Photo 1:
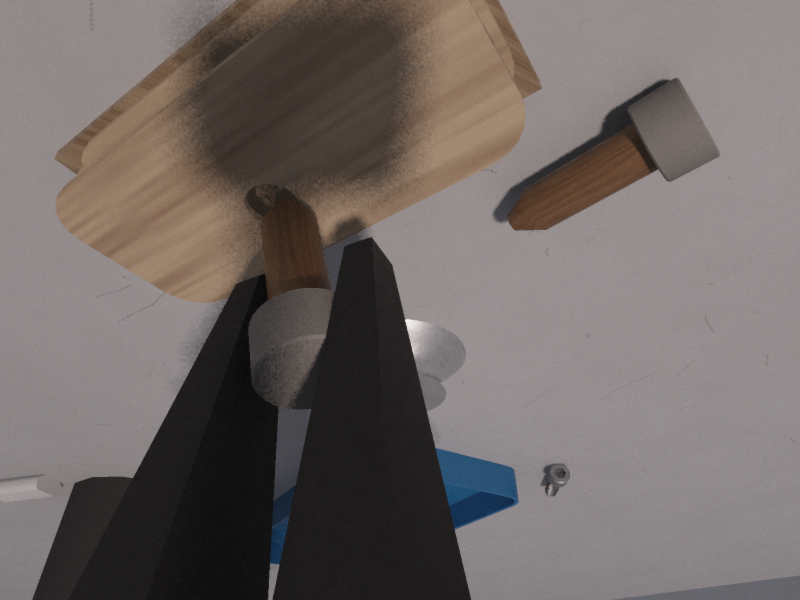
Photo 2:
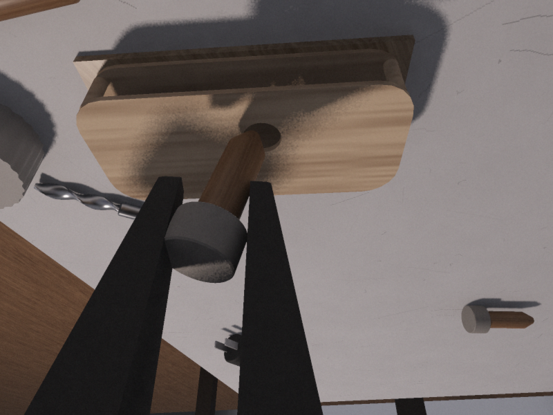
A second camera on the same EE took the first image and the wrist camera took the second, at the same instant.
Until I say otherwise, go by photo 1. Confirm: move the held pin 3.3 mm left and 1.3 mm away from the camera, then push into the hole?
Not yet. Tilt the held pin's back end 10.8° left and 10.1° away from the camera, pivoting on its leading end. Then make that move, and guide it straight in.
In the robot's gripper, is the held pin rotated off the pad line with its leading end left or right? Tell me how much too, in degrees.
14.8° left
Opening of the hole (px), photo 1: [272, 205]
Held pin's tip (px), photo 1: [286, 207]
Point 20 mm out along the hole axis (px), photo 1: [260, 265]
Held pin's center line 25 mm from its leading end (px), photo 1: [296, 274]
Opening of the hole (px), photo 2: [262, 138]
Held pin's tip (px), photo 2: [253, 136]
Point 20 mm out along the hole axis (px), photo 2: [260, 179]
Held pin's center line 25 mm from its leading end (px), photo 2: [229, 187]
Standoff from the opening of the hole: 0.8 mm
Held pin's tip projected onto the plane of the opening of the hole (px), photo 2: [253, 134]
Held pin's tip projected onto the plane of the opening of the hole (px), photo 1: [286, 204]
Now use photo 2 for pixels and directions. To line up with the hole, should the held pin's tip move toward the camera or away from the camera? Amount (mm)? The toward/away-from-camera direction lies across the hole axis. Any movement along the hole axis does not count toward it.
1.3 mm away
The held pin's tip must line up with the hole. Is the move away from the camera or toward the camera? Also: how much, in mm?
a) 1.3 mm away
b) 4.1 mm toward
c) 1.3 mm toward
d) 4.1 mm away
a
